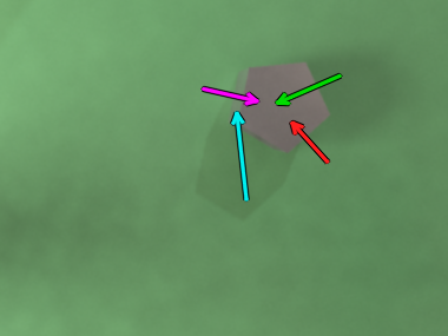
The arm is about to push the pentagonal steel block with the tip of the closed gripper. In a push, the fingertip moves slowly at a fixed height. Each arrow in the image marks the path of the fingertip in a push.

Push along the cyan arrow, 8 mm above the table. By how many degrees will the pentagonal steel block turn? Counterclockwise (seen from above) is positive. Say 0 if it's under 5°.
-34
